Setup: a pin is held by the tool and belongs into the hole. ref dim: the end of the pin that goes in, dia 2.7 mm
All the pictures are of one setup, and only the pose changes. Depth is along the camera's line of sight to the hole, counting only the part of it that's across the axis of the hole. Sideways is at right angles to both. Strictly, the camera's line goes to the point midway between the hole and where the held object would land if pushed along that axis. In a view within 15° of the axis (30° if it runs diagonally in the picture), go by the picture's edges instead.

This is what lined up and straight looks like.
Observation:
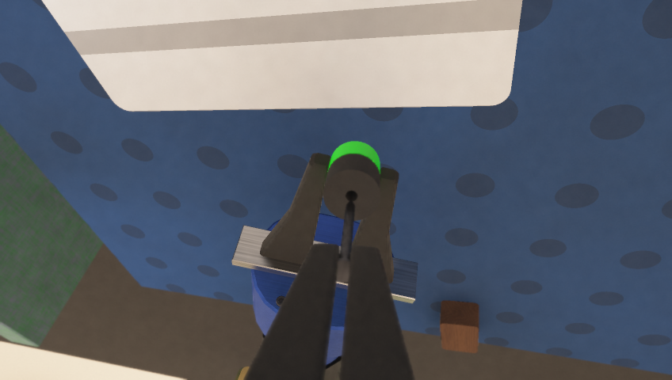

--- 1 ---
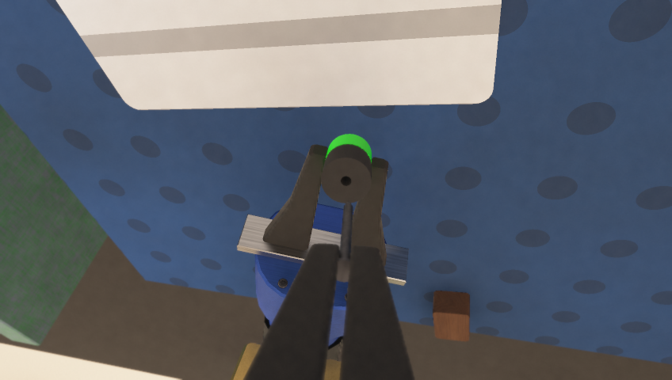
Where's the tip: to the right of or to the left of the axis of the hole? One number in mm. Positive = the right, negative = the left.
1.6

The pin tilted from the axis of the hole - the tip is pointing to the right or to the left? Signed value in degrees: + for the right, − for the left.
-1

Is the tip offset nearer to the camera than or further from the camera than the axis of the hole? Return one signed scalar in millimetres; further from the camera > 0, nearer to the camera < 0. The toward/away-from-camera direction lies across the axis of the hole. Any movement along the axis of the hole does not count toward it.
-3.6
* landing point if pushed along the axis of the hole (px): (351, 171)
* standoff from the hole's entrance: 20.8 mm

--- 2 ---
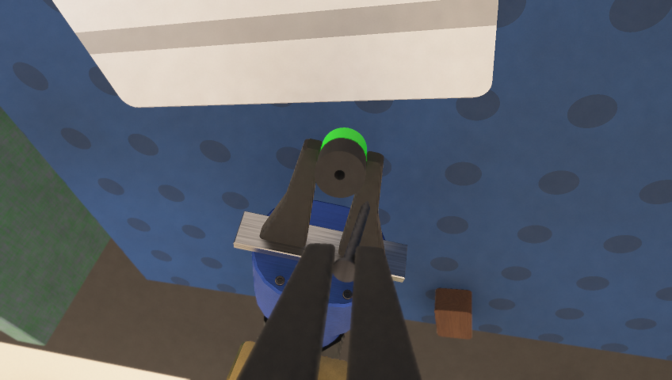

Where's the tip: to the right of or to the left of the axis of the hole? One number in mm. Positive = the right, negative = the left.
9.3

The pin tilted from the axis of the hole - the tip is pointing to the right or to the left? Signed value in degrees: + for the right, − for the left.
7

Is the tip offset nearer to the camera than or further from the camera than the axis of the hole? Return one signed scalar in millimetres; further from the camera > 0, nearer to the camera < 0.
-1.4
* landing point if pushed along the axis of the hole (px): (368, 174)
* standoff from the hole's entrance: 19.1 mm

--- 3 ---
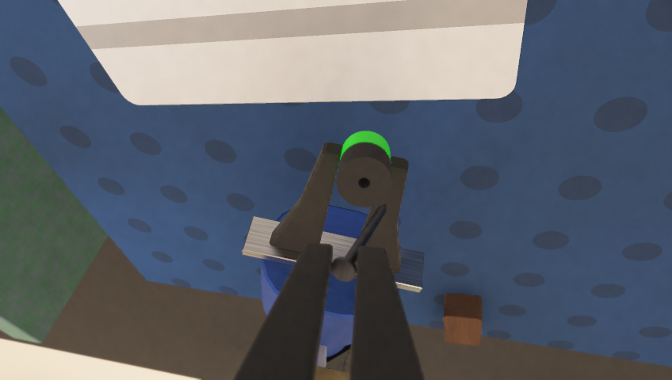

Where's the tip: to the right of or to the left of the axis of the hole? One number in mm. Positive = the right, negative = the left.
6.3

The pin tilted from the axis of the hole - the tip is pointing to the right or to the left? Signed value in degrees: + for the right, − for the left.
17

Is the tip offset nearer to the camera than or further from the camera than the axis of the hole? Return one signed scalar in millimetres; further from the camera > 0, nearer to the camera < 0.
2.1
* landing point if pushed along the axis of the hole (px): (384, 189)
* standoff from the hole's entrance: 9.5 mm

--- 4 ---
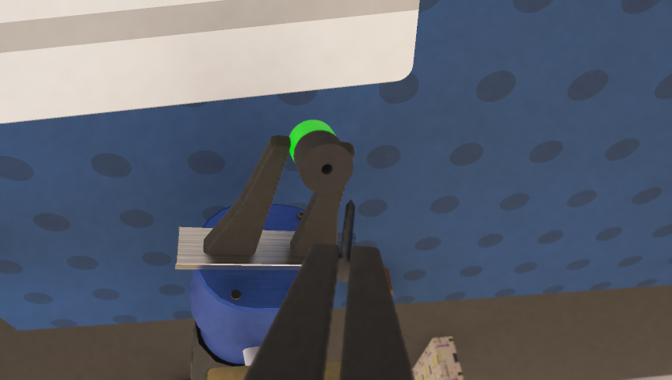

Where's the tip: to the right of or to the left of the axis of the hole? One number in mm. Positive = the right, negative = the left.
1.5

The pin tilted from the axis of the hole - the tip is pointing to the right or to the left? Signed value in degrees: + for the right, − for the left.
17

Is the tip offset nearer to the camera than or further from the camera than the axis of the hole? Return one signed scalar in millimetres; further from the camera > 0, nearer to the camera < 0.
5.3
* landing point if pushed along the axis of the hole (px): (338, 179)
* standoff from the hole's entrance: 13.9 mm

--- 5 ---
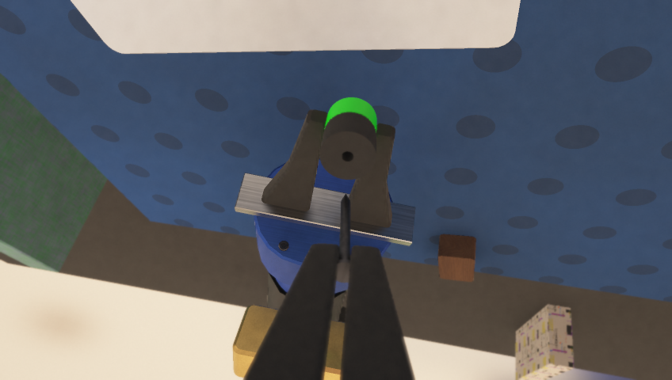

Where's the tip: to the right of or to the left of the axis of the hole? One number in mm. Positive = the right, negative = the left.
0.7

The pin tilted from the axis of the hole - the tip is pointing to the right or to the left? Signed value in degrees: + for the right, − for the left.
-3

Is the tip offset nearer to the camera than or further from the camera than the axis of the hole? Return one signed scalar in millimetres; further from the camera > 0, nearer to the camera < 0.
6.2
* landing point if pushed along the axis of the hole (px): (348, 173)
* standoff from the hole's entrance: 10.7 mm

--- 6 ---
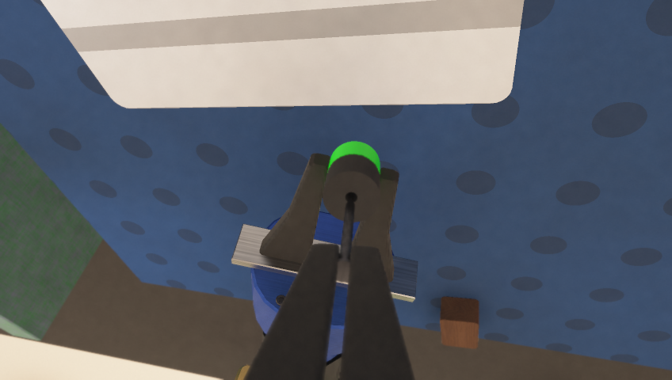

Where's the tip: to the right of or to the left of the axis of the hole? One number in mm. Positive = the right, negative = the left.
0.0

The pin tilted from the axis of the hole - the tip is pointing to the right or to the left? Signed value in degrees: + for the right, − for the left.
0

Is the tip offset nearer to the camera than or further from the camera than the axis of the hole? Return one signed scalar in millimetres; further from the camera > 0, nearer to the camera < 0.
-0.3
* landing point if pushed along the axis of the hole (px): (351, 196)
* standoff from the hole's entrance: 1.3 mm

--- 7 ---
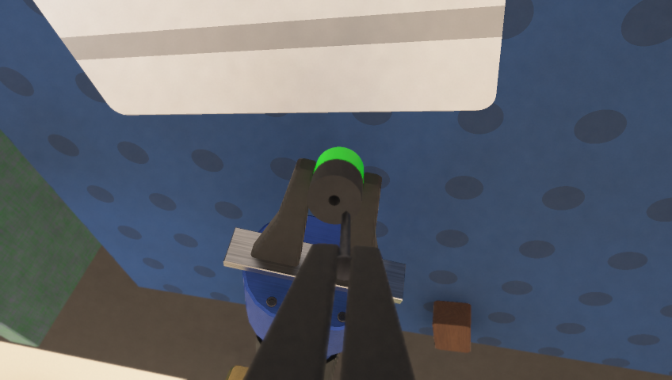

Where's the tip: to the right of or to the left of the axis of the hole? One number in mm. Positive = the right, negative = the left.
4.0

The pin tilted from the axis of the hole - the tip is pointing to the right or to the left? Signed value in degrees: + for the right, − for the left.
-2
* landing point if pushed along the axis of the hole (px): (347, 201)
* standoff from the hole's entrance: 6.2 mm
